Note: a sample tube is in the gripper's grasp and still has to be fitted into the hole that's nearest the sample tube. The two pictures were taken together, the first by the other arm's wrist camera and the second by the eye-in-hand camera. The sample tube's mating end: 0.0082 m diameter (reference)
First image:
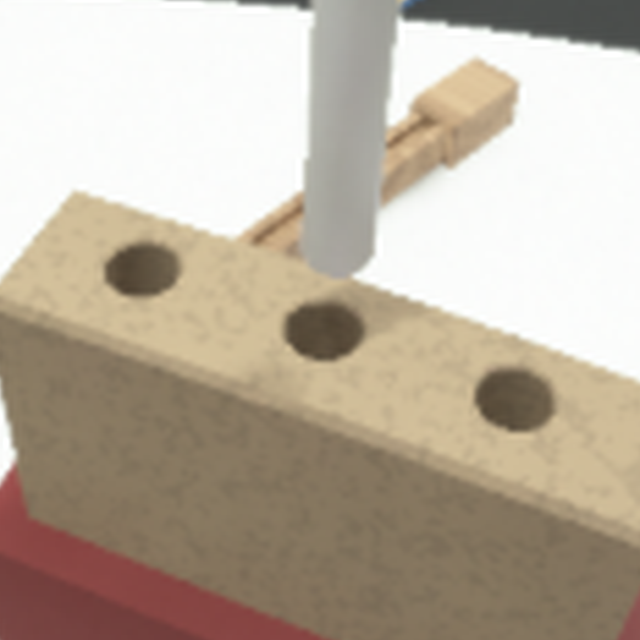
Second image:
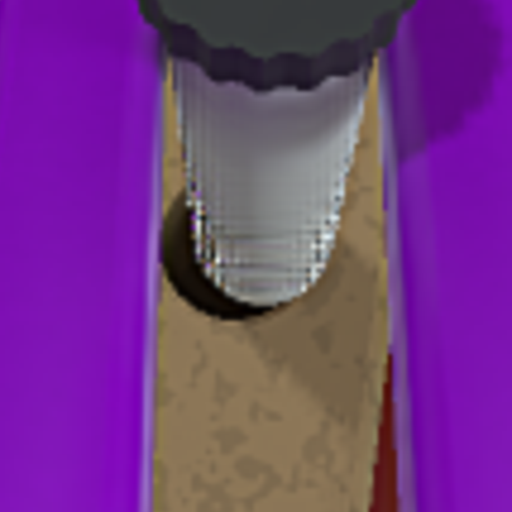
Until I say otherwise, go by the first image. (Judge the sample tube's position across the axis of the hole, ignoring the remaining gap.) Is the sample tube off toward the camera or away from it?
away

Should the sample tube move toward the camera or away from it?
toward

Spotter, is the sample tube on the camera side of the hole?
No

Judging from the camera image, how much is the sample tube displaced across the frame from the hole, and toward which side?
1.0 mm toward the right

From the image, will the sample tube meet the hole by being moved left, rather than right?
Yes
